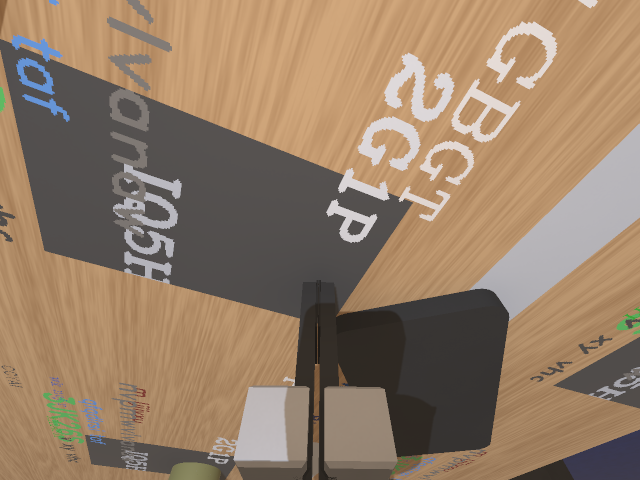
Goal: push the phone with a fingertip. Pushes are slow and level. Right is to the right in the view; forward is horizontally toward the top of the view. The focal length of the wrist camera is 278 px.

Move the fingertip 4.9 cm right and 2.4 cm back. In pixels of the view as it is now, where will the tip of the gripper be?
(424, 335)

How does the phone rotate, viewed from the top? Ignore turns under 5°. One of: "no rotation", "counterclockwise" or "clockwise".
clockwise

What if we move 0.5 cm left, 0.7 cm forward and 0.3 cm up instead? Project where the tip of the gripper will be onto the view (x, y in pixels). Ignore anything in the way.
(304, 292)

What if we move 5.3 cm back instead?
(318, 368)

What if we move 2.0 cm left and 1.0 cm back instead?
(272, 315)
